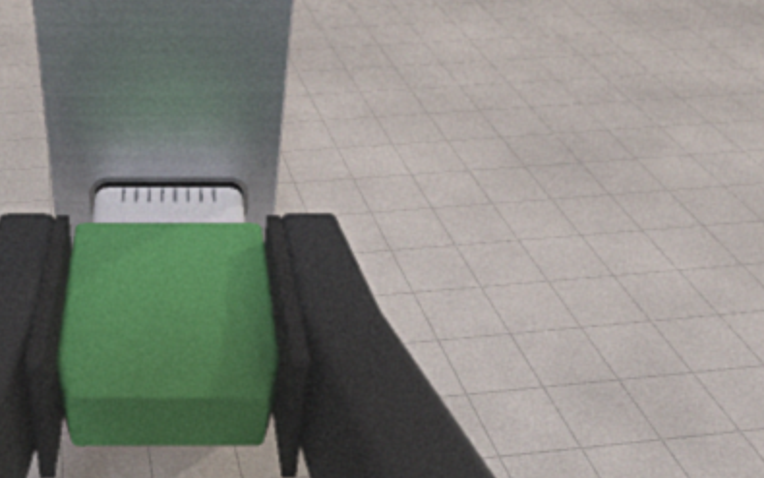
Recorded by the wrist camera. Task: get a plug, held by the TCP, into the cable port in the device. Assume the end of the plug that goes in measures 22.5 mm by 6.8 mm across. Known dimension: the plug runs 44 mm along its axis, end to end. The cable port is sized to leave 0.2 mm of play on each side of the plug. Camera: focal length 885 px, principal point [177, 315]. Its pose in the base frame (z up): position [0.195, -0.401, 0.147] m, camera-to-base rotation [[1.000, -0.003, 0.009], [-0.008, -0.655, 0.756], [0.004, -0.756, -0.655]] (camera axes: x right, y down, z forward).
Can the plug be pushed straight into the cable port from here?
Yes. It's lined up and straight, so slide it straight in.
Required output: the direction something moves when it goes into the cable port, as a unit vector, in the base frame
[0.00, 1.00, 0.00]
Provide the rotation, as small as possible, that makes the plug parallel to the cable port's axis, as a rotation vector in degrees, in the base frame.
[0, 0, 0]
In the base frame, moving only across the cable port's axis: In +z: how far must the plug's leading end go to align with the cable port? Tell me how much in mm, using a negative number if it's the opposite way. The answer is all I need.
0.0
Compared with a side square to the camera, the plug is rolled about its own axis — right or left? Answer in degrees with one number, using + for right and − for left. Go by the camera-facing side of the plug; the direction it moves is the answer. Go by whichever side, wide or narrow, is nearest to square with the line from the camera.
0
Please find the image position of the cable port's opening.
[169, 201]
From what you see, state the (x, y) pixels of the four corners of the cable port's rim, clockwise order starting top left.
[93, 181], [244, 181], [241, 220], [96, 221]
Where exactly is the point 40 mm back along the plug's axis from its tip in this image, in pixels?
[167, 394]
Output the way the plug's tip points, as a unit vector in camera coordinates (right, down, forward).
[0.00, -0.66, 0.75]
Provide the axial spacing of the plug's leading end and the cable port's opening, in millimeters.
1.2 mm
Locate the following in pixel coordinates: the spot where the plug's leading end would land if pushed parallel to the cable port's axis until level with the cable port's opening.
[168, 201]
